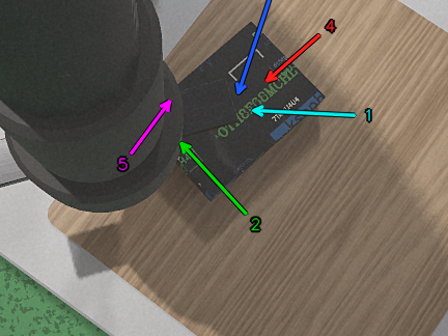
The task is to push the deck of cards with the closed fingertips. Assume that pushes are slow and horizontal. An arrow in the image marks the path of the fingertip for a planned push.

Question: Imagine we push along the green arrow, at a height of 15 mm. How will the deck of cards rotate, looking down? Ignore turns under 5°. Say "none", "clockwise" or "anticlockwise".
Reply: clockwise
